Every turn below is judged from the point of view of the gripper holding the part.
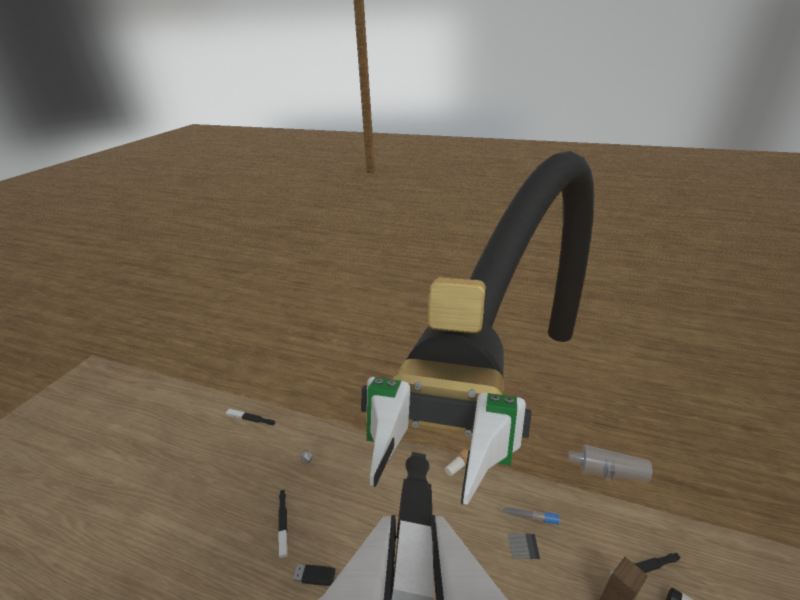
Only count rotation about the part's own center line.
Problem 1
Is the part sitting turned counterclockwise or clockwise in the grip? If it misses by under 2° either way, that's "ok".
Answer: Clockwise
